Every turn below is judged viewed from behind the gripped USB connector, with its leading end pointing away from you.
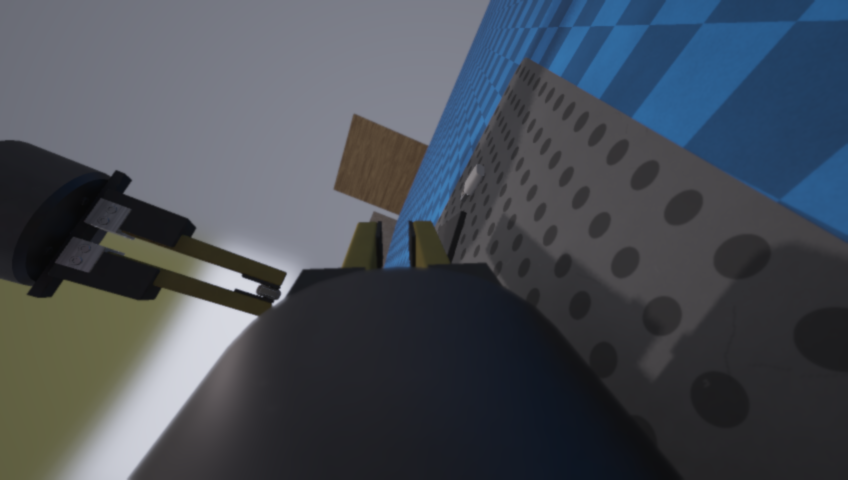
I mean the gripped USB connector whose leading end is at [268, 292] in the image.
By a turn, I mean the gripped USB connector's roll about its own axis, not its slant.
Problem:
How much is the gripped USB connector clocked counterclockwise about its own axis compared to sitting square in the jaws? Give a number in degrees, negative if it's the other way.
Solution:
+1
